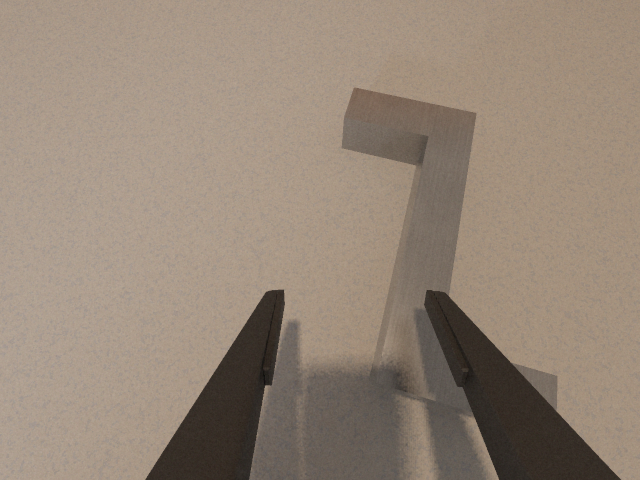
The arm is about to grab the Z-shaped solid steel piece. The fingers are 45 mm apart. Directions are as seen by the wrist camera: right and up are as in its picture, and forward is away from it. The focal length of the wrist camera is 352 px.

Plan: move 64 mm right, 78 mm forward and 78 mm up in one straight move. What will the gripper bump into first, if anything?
The Z-shaped solid steel piece

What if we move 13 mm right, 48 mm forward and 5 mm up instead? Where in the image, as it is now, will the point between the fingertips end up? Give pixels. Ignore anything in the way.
(372, 269)

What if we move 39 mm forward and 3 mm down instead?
(346, 288)

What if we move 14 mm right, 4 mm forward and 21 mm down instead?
(394, 359)

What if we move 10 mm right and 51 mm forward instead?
(364, 279)

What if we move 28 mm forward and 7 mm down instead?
(347, 303)

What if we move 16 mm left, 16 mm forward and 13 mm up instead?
(307, 254)
